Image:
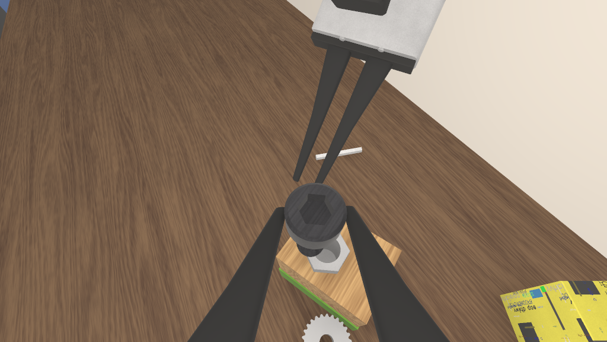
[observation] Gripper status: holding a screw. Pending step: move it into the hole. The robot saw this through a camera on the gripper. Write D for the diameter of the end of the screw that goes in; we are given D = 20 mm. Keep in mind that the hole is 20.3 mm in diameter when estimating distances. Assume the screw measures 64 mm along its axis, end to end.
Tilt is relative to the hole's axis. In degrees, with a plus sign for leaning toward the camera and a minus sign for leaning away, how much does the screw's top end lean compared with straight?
+3°
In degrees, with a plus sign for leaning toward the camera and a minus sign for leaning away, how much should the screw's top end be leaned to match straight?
-3°
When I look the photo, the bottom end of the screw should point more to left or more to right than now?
right
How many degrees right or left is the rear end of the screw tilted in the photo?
3° right.
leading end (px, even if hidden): (310,243)
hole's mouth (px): (326,248)
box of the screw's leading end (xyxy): [297, 230, 322, 256]
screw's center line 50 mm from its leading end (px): (314,219)
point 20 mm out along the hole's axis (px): (328,239)
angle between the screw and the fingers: 45°
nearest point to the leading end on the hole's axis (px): (327,244)
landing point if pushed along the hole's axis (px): (310,247)
